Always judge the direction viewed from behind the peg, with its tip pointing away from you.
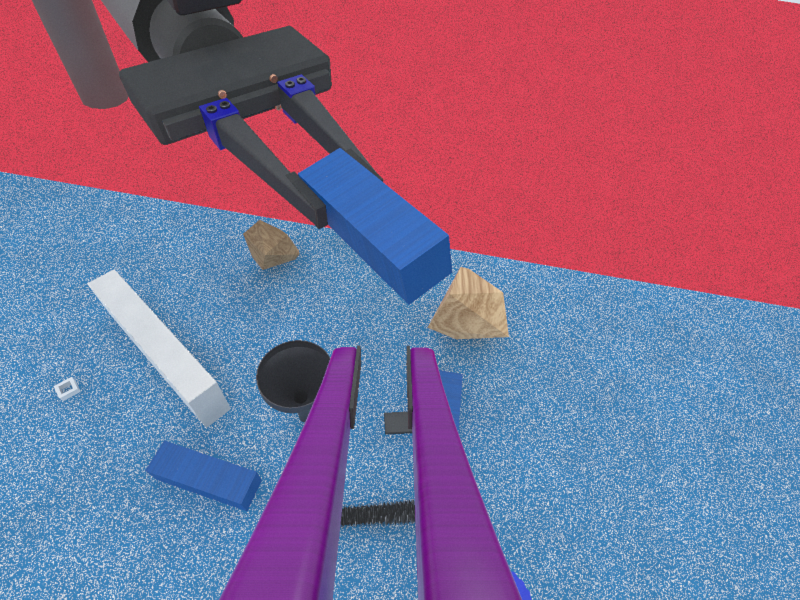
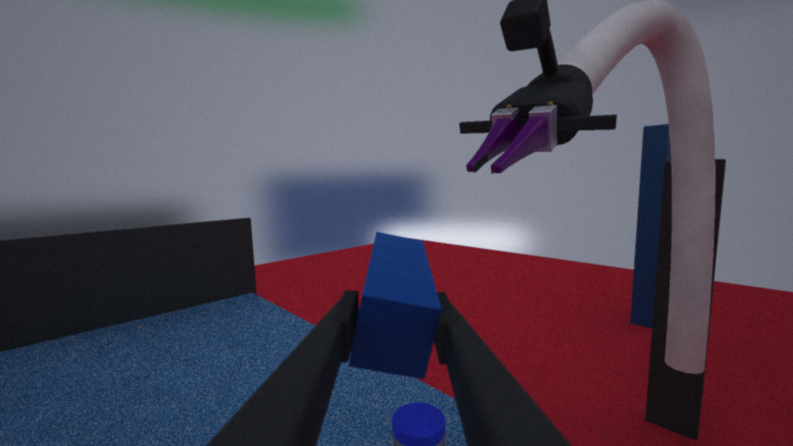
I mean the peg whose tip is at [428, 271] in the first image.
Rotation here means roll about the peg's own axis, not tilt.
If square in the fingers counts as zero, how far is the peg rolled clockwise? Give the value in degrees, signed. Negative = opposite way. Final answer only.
+10.1

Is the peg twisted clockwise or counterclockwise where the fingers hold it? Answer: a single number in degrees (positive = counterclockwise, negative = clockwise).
-10.1
